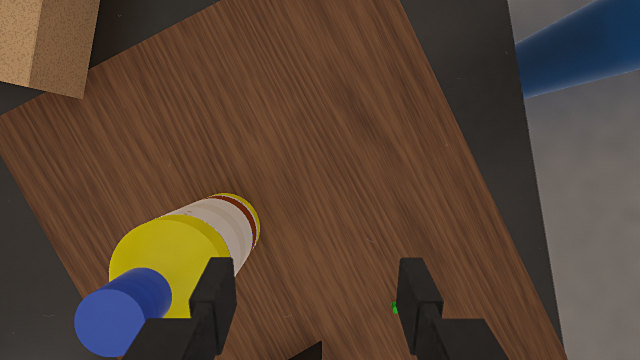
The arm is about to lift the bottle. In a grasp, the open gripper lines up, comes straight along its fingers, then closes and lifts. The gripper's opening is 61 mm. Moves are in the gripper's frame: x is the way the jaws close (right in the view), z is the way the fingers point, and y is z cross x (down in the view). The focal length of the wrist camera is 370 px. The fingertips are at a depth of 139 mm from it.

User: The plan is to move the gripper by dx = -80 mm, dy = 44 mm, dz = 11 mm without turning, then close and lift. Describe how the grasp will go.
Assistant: A finger catches its edge, and pushes it aside.

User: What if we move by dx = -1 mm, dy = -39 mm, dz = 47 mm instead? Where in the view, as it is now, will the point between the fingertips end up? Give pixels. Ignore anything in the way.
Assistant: (315, 149)

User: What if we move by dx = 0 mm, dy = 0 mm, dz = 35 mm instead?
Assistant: (316, 237)

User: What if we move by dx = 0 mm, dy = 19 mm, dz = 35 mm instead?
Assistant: (316, 272)

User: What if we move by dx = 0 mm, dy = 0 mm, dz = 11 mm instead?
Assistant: (316, 265)

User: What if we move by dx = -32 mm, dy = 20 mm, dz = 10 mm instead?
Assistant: (240, 308)

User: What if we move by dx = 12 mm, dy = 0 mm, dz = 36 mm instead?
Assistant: (342, 237)

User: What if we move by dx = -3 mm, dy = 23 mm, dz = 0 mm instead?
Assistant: (308, 331)
